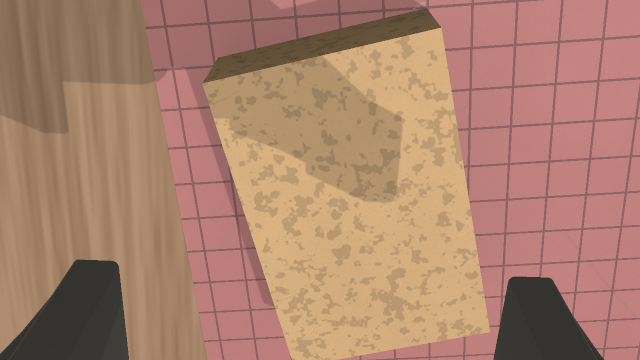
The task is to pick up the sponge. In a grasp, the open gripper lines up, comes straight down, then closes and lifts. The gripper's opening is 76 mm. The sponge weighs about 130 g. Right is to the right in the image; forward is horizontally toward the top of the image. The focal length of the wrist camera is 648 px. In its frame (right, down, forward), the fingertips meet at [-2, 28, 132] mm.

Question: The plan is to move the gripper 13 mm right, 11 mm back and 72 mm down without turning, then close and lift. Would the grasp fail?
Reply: No.

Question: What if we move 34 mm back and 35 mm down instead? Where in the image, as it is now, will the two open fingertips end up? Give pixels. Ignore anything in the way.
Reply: [176, 337] and [454, 348]
